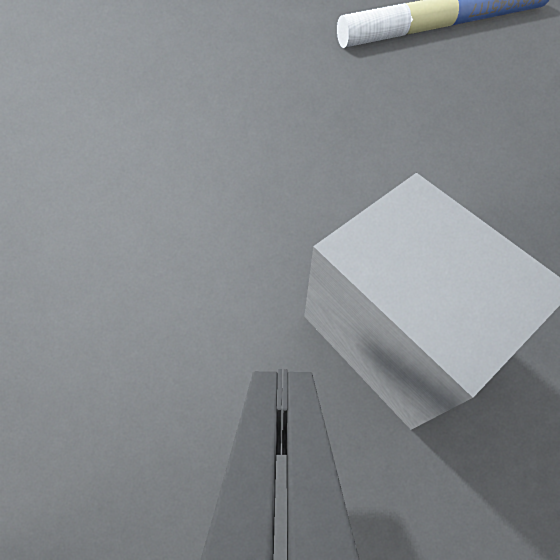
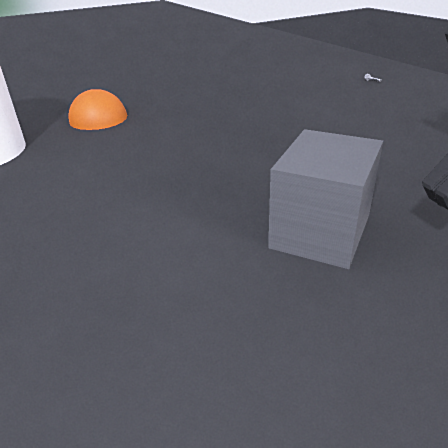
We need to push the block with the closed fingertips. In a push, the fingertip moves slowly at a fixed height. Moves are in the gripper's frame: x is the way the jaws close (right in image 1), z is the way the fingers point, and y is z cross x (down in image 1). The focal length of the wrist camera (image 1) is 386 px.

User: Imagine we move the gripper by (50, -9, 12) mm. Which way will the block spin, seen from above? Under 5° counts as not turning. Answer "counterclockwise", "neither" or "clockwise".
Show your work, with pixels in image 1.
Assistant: The push goes from (282, 390) to (468, 336).
In image 1, it goes mostly right.
The center of mass is at (413, 305). Projected to the push's height, it's at (426, 287).
The push's line passes below the center of mass.
Pushing right, below the center of mass, turns it counterclockwise.
Answer: counterclockwise
